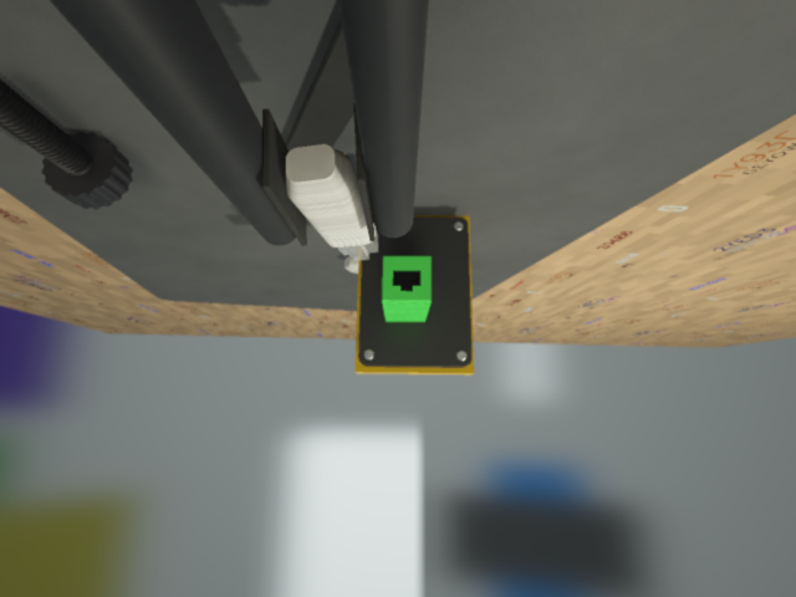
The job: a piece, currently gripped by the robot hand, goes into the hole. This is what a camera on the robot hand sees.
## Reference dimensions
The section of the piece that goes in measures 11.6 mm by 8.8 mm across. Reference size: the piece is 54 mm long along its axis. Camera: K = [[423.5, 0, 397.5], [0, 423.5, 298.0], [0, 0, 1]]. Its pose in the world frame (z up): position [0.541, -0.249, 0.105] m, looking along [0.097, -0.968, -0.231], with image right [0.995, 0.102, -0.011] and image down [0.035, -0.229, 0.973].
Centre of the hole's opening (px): (406, 278)
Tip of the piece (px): (360, 244)
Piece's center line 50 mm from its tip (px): (315, 172)
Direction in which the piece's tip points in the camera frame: [0.11, 0.19, 0.98]
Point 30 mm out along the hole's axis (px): (408, 254)
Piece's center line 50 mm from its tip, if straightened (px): (339, 162)
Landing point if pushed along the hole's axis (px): (368, 276)
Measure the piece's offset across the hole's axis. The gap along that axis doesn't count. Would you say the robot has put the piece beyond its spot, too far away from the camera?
Yes
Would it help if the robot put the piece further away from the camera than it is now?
No
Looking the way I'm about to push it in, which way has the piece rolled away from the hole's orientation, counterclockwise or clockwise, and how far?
Counterclockwise, 4.7°.
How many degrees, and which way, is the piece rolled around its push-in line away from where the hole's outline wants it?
4.7° counterclockwise.
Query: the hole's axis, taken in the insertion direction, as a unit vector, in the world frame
[0.11, -0.99, 0.00]
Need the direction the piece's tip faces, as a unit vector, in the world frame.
[0.21, -0.98, -0.04]
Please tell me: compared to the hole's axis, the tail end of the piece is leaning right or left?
Left
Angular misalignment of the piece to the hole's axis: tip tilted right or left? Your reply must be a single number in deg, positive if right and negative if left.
6.1
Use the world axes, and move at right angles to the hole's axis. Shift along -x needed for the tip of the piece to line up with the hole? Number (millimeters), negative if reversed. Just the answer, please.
-15.9
